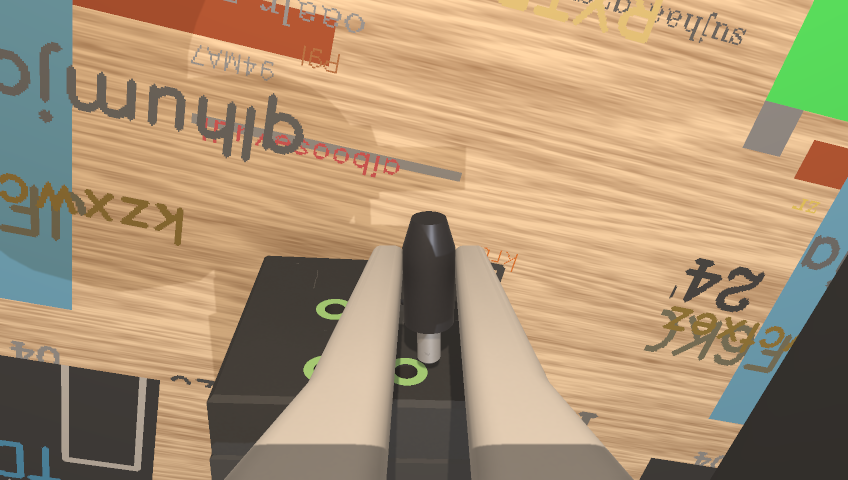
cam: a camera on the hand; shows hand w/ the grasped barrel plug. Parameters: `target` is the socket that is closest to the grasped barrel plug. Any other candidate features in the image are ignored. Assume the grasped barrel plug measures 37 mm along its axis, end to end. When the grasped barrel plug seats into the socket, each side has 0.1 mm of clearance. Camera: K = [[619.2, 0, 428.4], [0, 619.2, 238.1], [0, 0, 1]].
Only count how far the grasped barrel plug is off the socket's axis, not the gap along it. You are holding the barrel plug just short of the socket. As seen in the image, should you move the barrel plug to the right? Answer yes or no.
No
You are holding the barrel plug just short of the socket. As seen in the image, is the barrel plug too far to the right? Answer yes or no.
Yes
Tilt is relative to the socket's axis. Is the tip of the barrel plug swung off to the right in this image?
Yes.
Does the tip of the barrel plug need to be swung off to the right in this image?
No.
